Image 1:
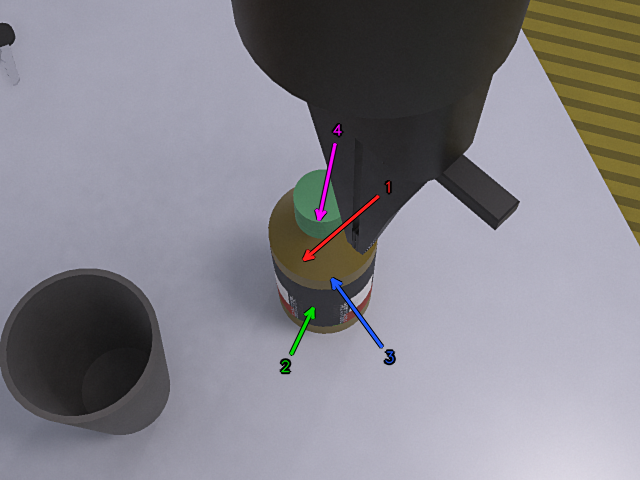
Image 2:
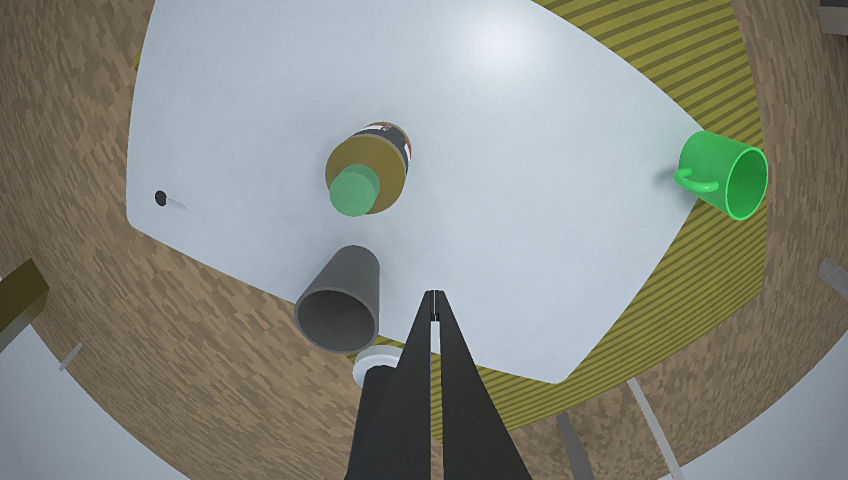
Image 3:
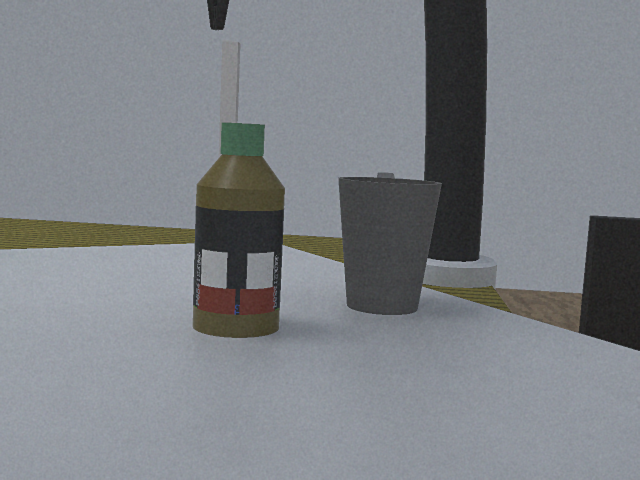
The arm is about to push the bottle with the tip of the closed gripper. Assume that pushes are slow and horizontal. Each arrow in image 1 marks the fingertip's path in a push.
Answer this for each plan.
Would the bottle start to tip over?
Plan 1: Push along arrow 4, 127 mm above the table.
Yes
